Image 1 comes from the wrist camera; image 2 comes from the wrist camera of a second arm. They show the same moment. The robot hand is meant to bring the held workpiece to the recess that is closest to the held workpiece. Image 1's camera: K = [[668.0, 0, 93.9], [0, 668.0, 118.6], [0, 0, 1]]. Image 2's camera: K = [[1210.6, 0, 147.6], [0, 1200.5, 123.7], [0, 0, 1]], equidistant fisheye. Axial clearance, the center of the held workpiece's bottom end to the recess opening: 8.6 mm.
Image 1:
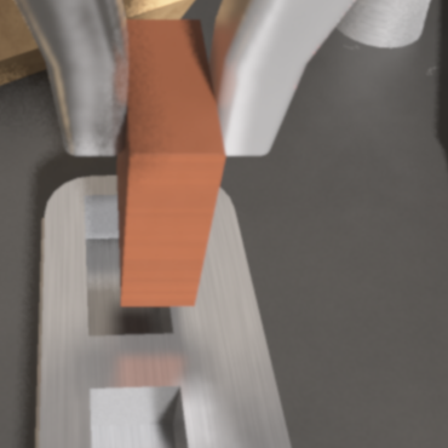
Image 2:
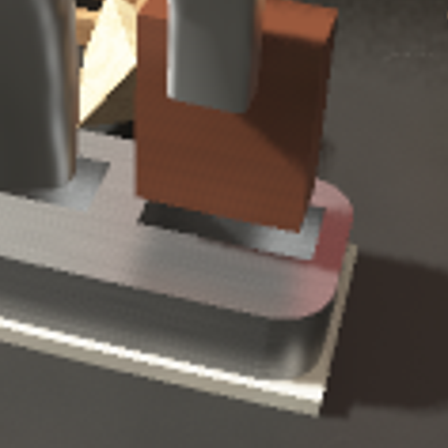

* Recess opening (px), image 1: (124, 258)
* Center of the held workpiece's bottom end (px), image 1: (152, 234)
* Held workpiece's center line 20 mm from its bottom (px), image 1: (160, 159)
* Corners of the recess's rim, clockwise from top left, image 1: (84, 195), (155, 193), (173, 333), (88, 336)
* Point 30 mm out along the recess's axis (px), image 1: (130, 147)
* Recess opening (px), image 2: (232, 215)
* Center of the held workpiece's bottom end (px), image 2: (225, 193)
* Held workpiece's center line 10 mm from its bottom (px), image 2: (228, 147)
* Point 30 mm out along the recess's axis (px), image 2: (247, 78)
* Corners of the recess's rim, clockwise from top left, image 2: (159, 173), (326, 207), (311, 260), (136, 223)
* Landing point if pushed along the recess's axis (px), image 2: (221, 230)
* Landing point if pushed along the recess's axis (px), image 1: (149, 262)

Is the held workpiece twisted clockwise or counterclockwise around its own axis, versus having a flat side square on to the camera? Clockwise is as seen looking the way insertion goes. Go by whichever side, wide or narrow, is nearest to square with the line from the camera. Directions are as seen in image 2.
Clockwise

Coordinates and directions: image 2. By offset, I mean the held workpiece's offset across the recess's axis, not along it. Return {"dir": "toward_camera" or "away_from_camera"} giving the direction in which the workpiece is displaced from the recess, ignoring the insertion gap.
{"dir": "toward_camera"}

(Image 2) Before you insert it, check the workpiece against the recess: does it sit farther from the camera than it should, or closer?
Closer

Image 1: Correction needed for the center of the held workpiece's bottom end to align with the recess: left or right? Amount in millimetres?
5 mm left

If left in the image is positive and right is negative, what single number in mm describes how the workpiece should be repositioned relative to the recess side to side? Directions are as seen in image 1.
+5 mm
